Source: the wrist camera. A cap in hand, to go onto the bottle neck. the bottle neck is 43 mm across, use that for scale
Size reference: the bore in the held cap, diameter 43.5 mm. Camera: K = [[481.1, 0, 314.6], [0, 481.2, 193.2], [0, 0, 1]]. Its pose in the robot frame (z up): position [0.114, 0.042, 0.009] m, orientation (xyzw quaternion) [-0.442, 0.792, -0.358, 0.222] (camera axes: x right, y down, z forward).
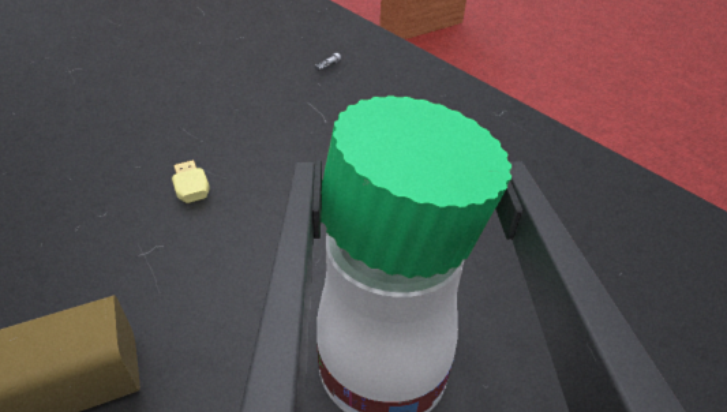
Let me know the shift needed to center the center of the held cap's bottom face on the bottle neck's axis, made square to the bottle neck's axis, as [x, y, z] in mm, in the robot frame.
[-1.4, 1.0, 0.0]
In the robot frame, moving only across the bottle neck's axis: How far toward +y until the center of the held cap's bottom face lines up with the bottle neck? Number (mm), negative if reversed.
1.0
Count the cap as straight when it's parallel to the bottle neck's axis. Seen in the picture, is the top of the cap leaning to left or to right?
right
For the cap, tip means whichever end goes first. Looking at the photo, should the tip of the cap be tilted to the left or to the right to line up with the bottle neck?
To the right.
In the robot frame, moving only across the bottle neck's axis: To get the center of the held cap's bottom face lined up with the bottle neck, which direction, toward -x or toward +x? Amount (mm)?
-x, 1.4 mm
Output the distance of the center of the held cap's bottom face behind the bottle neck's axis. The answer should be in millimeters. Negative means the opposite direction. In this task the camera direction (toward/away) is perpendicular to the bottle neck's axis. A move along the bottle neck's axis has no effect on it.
1.7
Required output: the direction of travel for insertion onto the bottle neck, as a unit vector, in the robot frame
[0.00, 0.00, -1.00]
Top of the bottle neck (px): (394, 239)
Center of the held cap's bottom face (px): (396, 214)
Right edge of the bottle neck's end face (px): (463, 247)
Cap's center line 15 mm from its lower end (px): (410, 176)
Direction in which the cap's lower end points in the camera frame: [-0.15, 0.73, 0.66]
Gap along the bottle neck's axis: 8.9 mm
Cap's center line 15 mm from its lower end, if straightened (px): (400, 175)
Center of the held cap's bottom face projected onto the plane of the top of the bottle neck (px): (394, 235)
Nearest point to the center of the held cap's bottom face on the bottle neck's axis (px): (396, 218)
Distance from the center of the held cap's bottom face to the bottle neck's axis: 1.7 mm
